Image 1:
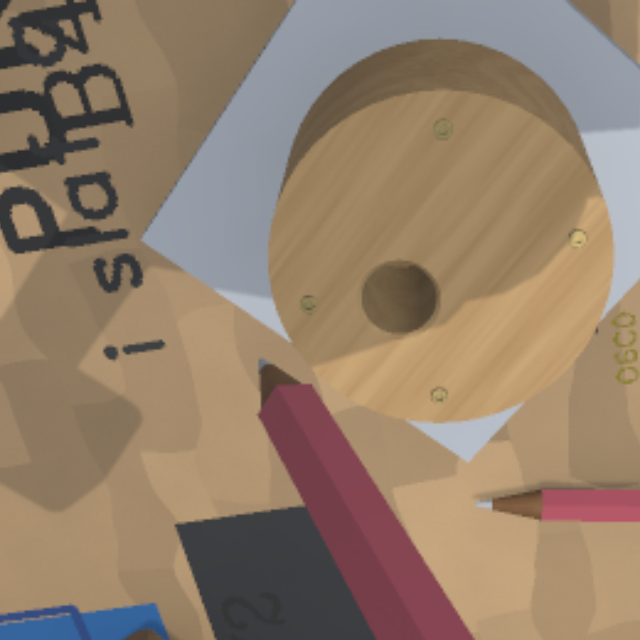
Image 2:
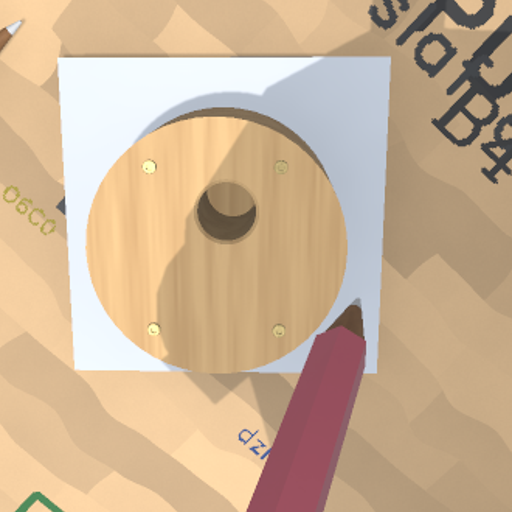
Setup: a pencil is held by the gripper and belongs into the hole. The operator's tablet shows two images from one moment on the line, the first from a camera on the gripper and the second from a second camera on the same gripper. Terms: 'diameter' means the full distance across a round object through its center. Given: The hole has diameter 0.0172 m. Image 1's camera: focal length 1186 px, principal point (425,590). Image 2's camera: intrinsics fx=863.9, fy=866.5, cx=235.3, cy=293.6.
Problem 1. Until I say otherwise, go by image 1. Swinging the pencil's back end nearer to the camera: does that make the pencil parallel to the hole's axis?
no
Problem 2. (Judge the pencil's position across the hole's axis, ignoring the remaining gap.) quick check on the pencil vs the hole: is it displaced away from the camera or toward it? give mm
toward the camera, 19.3 mm
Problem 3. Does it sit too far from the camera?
No.
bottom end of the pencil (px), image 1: (261,360)
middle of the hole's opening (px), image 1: (399,300)
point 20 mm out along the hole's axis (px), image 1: (398,339)
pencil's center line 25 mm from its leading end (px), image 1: (301,428)
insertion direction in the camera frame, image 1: [-0.01, -0.61, 0.79]
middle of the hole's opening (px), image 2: (226,212)
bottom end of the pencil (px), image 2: (358,300)
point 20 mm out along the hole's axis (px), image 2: (222,225)
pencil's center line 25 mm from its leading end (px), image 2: (335,365)
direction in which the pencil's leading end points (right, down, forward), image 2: [0.28, -0.47, 0.84]
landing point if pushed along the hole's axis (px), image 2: (333,228)
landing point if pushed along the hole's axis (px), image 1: (297,201)
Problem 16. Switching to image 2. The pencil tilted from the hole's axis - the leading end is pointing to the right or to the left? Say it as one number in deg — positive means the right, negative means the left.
14.0
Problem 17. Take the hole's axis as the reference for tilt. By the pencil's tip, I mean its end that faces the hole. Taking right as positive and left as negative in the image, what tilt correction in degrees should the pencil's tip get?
-14.0°
